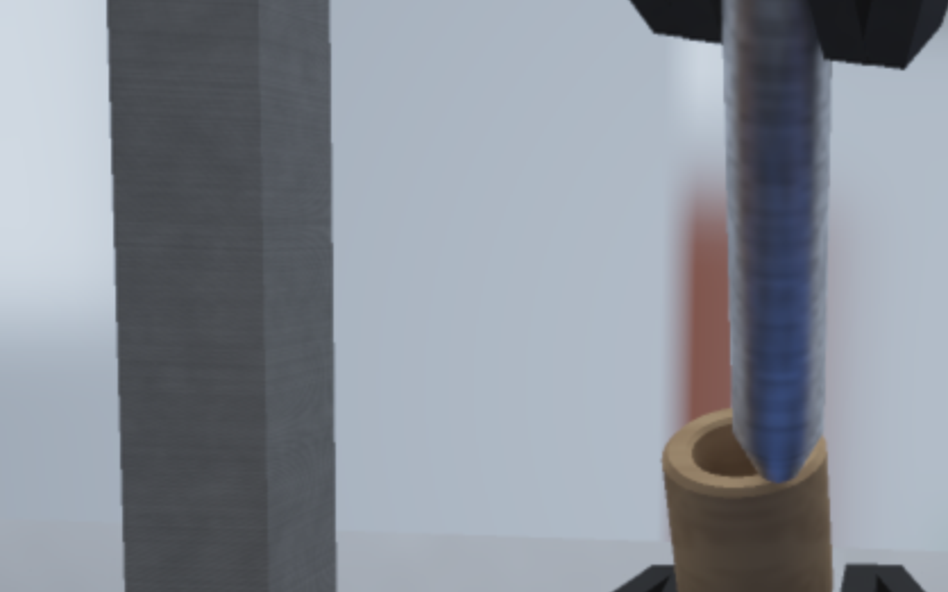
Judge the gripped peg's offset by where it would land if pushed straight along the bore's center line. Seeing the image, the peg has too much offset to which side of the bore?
The right

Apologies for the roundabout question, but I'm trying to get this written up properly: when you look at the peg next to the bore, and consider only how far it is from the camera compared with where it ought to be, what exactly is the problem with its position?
It's too close to the camera

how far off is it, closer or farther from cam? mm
closer, 4.2 mm

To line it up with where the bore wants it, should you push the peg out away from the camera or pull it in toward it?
Push out

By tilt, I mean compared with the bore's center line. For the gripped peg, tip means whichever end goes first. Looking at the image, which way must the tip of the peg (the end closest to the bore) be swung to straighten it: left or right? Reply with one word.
right

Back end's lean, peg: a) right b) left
a

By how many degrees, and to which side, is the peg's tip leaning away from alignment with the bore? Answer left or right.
3 degrees, left

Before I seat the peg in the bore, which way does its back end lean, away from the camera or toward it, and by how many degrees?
Toward the camera, by 4 degrees.

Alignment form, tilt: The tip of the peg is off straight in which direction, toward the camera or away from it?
The tip is off straight by 4° away from the camera.

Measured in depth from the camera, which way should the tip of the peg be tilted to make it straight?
Toward the camera
